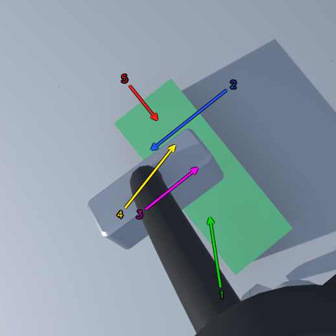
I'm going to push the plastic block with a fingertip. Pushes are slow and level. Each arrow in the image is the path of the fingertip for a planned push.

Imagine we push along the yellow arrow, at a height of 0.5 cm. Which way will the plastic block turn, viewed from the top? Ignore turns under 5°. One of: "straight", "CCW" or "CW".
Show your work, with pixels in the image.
The push goes from (125, 207) to (174, 145).
In the image, it goes mostly up.
The center of mass is at (203, 177).
The push's line passes left of the center of mass.
Pushing up, left of the center of mass, turns it clockwise.
Answer: CW
